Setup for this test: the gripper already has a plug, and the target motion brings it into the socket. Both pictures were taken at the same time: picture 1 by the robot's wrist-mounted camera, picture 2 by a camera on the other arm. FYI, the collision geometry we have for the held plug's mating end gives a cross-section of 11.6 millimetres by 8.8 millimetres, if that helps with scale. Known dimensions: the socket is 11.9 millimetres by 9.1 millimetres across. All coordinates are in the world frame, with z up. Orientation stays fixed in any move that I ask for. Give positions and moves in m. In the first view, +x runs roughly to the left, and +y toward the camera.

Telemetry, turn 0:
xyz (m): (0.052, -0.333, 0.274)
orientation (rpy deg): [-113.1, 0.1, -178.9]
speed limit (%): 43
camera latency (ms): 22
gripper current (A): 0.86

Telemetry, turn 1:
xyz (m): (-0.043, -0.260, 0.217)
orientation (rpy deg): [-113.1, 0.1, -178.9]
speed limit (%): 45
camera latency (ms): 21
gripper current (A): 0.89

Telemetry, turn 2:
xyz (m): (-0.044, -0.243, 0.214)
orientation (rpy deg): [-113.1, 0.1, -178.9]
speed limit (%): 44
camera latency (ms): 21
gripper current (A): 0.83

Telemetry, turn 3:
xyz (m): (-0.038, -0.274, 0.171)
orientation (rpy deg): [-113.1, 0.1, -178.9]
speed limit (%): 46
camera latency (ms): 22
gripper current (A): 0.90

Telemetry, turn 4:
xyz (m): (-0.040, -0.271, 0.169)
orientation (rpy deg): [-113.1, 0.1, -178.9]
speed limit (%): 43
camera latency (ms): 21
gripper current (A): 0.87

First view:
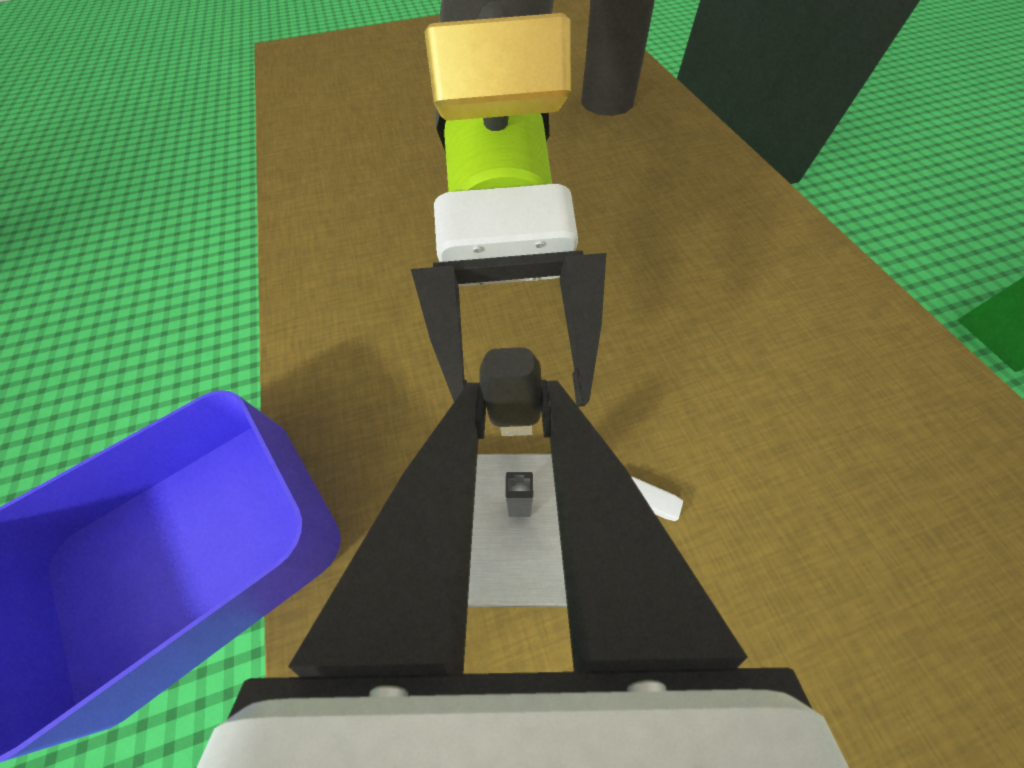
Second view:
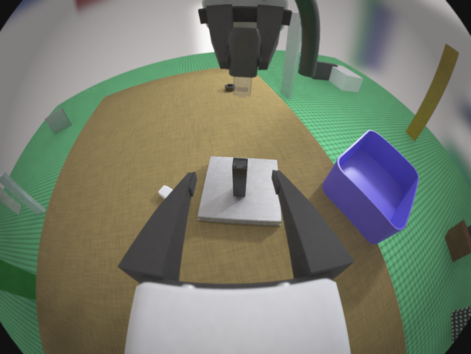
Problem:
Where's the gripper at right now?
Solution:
(-0.040, -0.271, 0.169)
